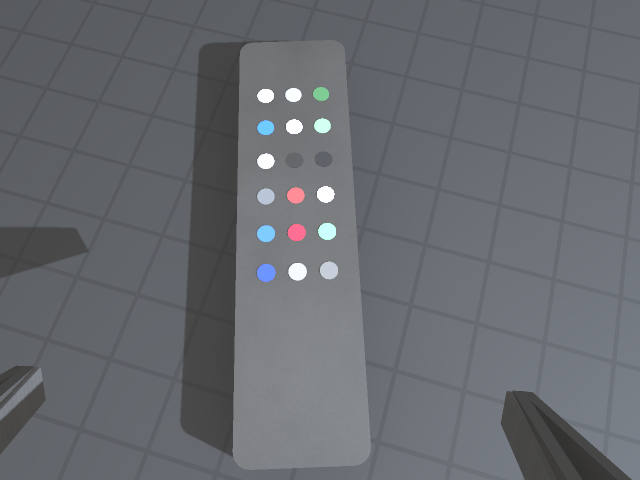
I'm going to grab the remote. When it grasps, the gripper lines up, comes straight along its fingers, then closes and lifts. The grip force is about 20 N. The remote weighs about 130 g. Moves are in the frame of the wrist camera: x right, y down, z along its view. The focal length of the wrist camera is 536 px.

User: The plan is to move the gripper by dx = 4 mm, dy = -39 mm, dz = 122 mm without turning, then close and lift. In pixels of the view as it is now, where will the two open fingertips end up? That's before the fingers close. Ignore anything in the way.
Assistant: (203, 213) and (414, 223)

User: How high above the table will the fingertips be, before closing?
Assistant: 7 mm

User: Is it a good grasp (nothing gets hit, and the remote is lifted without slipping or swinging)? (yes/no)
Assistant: yes

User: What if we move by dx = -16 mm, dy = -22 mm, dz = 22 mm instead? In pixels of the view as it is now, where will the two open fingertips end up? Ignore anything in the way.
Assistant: (24, 265) and (403, 283)
